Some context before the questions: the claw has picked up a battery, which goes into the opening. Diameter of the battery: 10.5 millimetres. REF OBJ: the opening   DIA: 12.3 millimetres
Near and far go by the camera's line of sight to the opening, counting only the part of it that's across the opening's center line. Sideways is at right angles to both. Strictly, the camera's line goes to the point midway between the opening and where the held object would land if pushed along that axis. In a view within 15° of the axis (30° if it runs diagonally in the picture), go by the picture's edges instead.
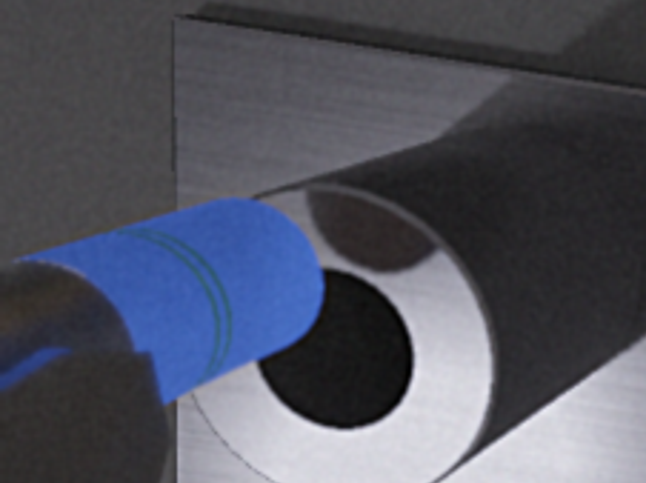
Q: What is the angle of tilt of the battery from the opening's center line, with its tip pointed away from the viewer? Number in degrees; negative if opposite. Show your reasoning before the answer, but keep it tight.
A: Tip at [247, 274]
20 mm back along its center line: [78, 340]
If it were straight, that would be at [64, 344]
The difference has a component of 14.4 px toward the viewer
At about 15.64 px/mm, that's 14.4 / 15.64 = 0.9 mm
Its back end leans asin(0.9 / 20) = 3° that way, so its tip points away from the viewer
Final answer: 3
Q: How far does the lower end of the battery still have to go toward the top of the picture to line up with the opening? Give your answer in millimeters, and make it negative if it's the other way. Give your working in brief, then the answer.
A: Tip at [247, 274], opening at [333, 350]
Gap along the axis ≈ 9.4 mm
Pushed straight in, it lands at [316, 248]
Its miss has a component of 100.2 px toward the top of the picture
Scale that way ≈ 14.28 px/mm
Offset = 100.2 / 14.28 = 7.0 mm
Final answer: -7.0
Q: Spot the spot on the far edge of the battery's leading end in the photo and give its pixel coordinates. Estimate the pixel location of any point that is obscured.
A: [183, 302]
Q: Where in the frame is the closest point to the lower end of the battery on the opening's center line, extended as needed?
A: [267, 382]
